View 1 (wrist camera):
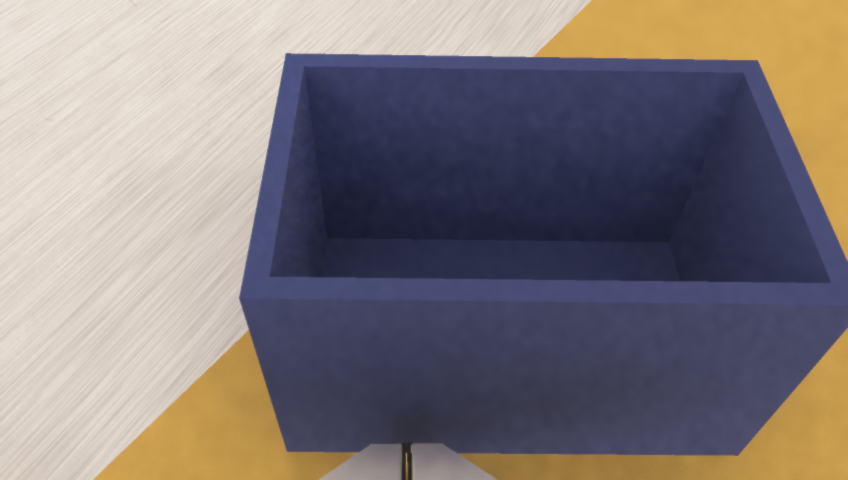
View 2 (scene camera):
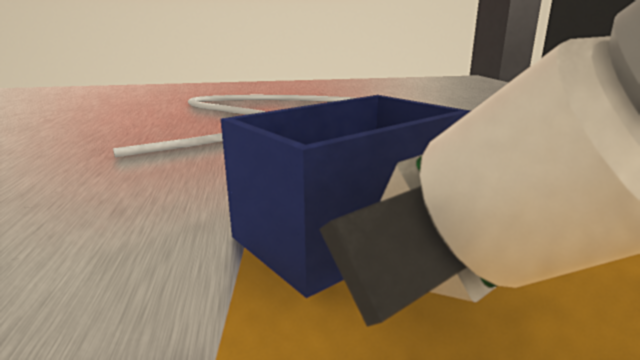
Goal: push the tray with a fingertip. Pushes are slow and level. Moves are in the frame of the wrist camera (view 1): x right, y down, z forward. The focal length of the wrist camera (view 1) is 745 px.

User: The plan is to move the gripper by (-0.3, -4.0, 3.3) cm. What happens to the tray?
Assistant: It slides, and turns clockwise by about 35° (seen from above).

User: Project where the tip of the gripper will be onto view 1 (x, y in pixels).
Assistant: (398, 258)

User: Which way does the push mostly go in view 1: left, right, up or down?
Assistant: up
